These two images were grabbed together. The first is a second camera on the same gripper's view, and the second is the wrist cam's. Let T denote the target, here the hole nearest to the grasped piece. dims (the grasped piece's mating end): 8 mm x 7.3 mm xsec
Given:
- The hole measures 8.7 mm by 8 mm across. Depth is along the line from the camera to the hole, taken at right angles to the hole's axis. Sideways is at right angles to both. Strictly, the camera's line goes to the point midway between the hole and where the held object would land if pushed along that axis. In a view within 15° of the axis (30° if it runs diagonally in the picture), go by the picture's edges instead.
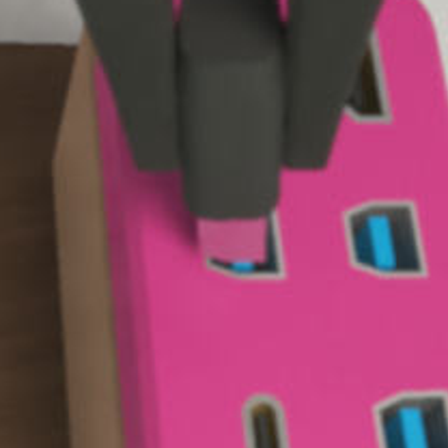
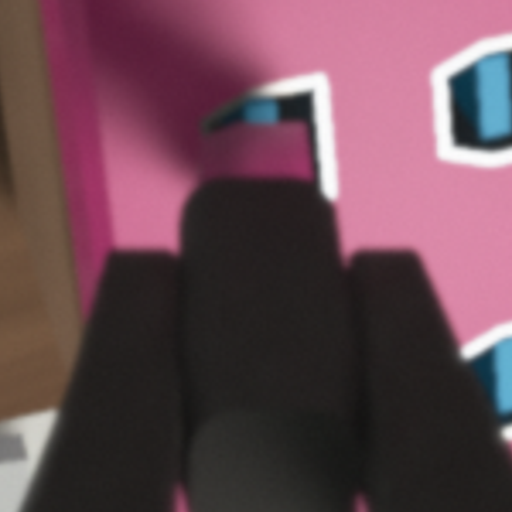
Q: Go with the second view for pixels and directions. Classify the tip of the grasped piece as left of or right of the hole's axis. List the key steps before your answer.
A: Tip at [251, 173], hole at [267, 149]
Gap along the axis ≈ 2.4 mm
Pushed straight in, it lands at [243, 156]
Its miss has a component of 24.3 px left
Scale that way ≈ 14.1 px/mm
Offset = 24.3 / 14.1 = 1.7 mm
Final answer: left
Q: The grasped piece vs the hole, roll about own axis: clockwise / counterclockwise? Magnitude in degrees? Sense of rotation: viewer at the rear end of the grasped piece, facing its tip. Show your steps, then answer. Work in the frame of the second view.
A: Across its tip, its midline runs from [199, 173] to [304, 173]
Matched to the hole, that would run from [200, 178] to [303, 167]
So it's rolled about 6° clockwise
Final answer: clockwise, 6 degrees
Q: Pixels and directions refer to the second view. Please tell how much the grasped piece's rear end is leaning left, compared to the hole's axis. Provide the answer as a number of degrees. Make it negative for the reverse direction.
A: 10
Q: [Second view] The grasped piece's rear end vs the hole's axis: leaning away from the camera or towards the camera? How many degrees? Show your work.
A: Tip at [251, 173]
30 mm back along its center line: [268, 404]
If it were straight, that would be at [381, 425]
The difference has a component of 63.1 px towards the camera
At about 14.12 px/mm, that's 63.1 / 14.12 = 4.5 mm
Its rear end leans asin(4.5 / 30) = 9° that way, so its tip points away from the camera
Final answer: towards, 9 degrees
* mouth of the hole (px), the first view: [241, 239]
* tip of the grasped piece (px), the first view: [231, 232]
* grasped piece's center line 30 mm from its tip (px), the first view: [230, 75]
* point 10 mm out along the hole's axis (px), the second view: [305, 220]
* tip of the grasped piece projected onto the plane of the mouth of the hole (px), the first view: [227, 241]
